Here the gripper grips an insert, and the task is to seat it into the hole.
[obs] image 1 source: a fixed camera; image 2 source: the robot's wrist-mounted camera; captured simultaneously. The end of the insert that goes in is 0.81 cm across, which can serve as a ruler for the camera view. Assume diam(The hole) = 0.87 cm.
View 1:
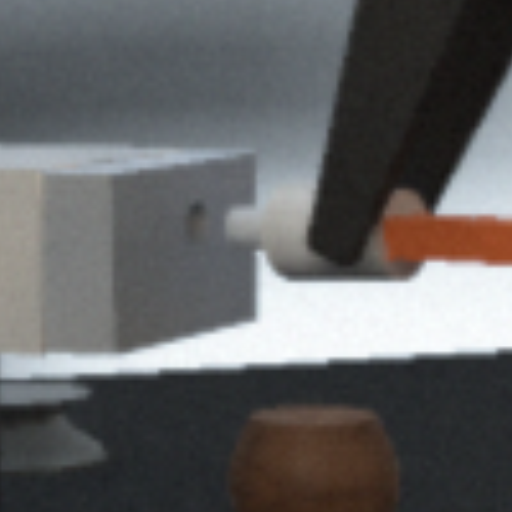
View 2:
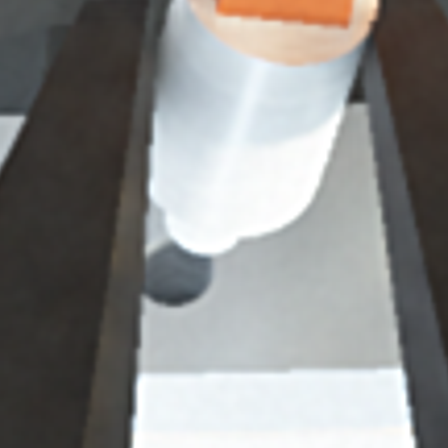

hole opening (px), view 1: [197, 224]
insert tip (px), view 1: [237, 228]
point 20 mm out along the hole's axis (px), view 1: [291, 227]
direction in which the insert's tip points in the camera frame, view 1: [-0.72, 0.04, 0.70]
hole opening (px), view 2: [174, 270]
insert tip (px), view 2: [202, 219]
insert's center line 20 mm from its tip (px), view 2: [238, 112]
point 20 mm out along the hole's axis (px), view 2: [161, 170]
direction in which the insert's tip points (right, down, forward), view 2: [-0.16, 0.64, 0.75]
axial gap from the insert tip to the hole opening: 10.4 mm
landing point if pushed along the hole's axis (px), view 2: [207, 269]
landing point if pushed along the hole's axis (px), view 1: [188, 226]
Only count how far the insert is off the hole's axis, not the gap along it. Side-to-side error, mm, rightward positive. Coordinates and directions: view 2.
3.6 mm
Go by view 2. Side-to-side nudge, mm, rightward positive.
-3.6 mm
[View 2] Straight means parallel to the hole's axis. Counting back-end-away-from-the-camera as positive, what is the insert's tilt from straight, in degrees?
-2 degrees
